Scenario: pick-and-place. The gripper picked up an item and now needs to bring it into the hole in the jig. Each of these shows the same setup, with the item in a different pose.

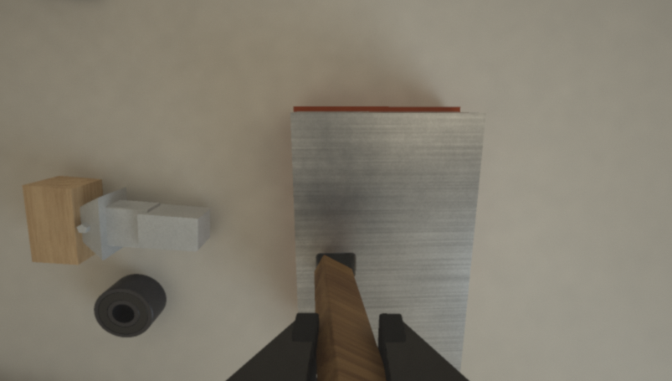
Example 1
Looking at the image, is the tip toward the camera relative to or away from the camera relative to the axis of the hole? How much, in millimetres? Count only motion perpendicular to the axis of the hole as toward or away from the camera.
1.8 mm away
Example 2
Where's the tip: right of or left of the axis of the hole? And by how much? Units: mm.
1.1 mm left
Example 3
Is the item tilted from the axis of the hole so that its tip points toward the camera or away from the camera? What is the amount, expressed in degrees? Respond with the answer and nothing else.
7° away
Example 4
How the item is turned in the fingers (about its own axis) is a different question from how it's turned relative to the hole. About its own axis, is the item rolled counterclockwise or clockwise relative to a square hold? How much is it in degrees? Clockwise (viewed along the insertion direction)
30° clockwise
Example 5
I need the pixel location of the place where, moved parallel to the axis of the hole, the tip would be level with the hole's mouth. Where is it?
[333, 269]

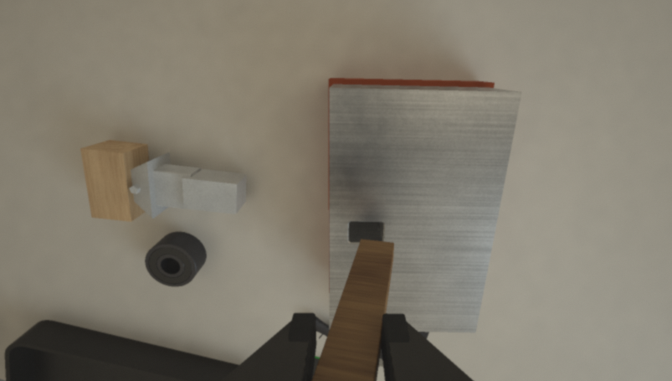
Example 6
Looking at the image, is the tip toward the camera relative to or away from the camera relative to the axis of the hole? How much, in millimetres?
0.7 mm away
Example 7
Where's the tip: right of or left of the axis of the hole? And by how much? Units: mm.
3.4 mm right
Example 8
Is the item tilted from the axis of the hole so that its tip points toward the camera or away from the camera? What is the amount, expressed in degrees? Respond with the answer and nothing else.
2° away
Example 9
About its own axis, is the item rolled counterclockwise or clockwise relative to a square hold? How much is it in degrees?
0°
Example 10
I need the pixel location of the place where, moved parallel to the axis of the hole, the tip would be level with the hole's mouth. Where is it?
[374, 233]

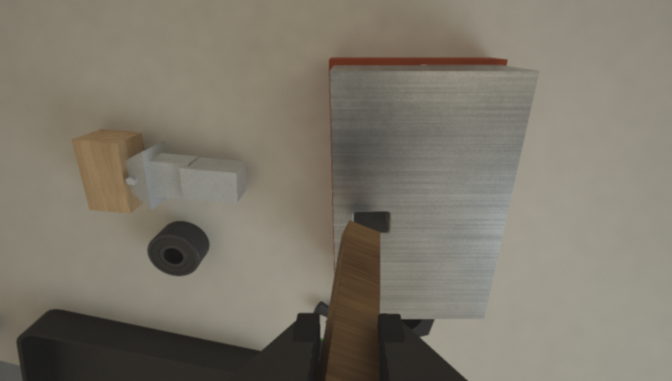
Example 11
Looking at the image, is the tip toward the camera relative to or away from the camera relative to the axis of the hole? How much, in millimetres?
1.3 mm toward
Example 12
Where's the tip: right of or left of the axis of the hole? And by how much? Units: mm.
4.4 mm left
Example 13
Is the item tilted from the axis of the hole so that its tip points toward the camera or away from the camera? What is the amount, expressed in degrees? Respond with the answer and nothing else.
5° toward
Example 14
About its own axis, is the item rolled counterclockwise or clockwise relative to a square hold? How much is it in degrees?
23° clockwise
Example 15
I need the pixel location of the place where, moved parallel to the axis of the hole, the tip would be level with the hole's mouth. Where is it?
[360, 220]

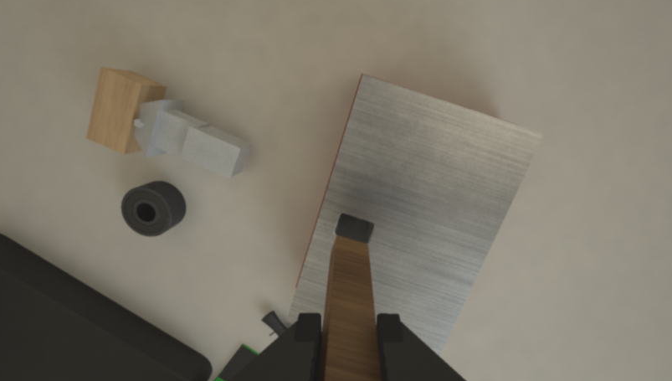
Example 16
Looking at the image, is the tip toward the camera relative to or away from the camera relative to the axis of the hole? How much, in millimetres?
4.3 mm away
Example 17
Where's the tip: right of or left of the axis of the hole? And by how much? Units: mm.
0.7 mm left
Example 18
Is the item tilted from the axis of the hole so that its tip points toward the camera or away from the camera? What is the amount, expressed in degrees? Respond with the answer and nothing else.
5° toward
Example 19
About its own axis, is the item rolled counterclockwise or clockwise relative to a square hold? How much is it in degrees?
18° clockwise
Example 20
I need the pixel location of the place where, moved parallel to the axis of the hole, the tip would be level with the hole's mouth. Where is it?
[351, 239]

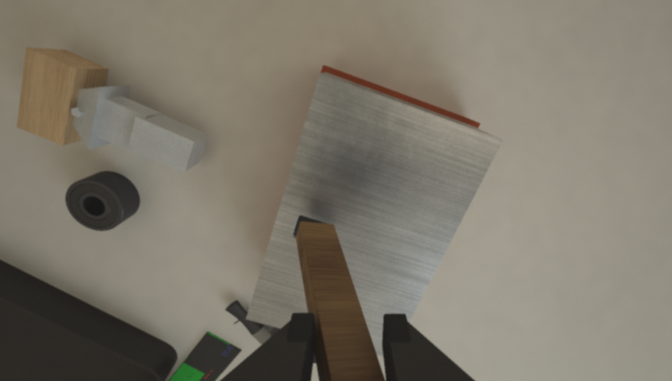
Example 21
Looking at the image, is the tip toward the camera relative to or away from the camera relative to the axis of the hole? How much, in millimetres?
4.9 mm toward
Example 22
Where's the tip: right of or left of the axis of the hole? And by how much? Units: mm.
0.7 mm right
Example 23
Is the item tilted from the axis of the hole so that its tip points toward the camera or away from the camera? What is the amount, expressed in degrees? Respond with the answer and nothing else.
9° toward
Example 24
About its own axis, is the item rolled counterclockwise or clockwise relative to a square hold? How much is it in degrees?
17° clockwise
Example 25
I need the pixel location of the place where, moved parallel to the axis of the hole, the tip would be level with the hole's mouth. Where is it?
[317, 220]

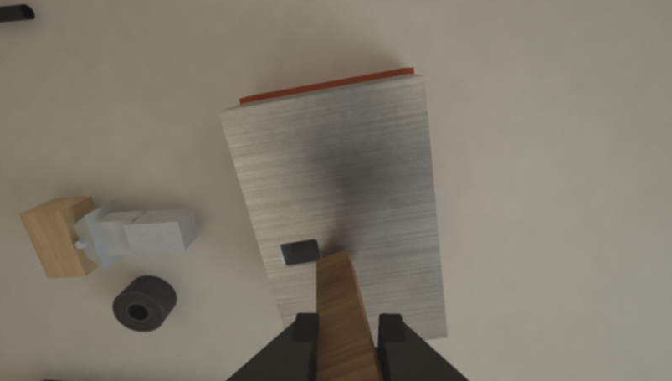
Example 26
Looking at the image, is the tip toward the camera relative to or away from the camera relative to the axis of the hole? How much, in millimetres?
0.3 mm away
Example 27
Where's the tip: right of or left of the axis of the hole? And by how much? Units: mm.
13.2 mm right
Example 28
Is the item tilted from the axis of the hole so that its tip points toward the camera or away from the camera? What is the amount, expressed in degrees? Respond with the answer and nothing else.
10° away
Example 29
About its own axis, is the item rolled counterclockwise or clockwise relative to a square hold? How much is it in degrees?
20° counterclockwise
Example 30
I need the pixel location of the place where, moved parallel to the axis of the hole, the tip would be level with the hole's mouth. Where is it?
[335, 259]

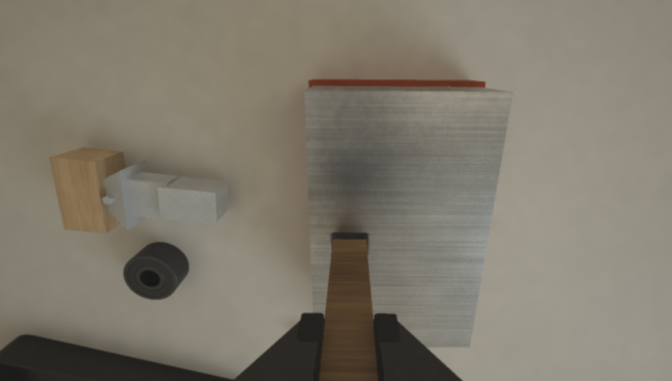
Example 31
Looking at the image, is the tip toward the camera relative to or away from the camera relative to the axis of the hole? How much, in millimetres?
0.0 mm
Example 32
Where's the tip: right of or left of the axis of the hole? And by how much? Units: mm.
0.0 mm
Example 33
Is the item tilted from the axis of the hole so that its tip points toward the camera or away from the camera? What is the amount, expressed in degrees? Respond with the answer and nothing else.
0°
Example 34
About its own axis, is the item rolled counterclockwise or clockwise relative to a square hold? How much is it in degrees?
0°
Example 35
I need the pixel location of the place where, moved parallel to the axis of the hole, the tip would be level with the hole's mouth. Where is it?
[349, 244]

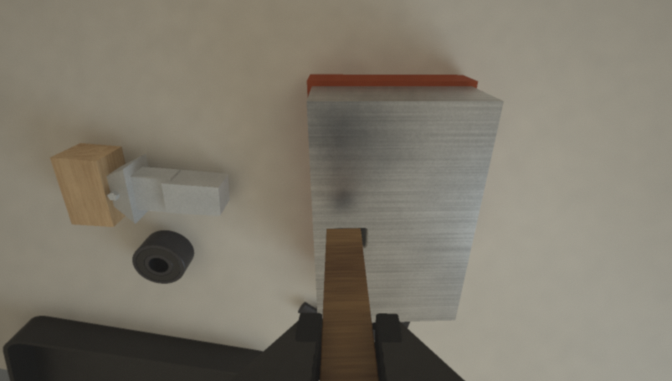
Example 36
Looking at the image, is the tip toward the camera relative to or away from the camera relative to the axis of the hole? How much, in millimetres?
9.6 mm toward
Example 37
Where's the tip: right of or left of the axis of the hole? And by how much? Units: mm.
2.3 mm left
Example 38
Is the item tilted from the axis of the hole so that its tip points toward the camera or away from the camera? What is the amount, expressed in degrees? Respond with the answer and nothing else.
0°
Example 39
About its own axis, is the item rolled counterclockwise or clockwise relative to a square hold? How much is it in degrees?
0°
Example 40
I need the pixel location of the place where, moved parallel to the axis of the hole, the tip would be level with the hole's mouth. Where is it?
[342, 218]
